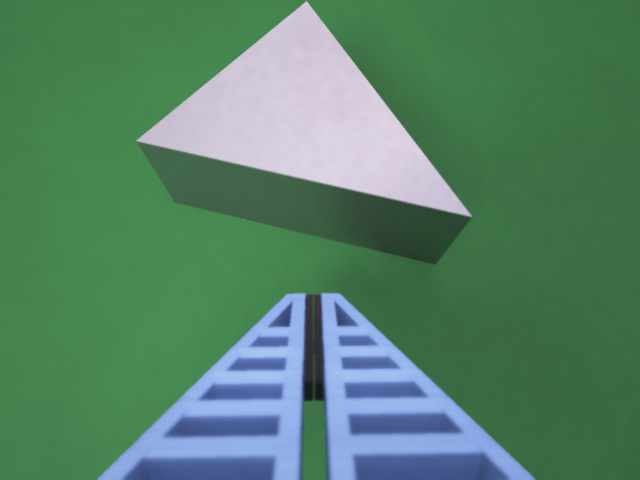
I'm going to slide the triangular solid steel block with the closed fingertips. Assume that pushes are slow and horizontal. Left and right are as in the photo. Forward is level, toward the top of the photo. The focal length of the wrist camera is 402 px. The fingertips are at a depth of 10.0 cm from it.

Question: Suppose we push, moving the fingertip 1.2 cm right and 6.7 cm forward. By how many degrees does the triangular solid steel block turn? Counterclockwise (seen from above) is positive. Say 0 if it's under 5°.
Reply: 48
